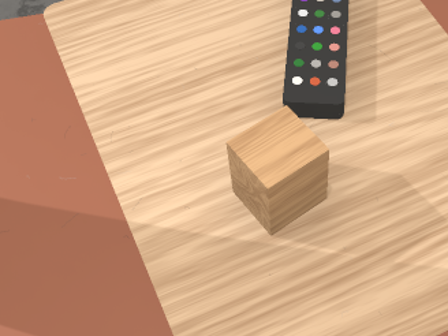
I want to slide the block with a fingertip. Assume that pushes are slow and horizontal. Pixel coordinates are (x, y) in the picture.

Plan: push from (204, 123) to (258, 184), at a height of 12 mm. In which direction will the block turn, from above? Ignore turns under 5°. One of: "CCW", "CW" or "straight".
CCW
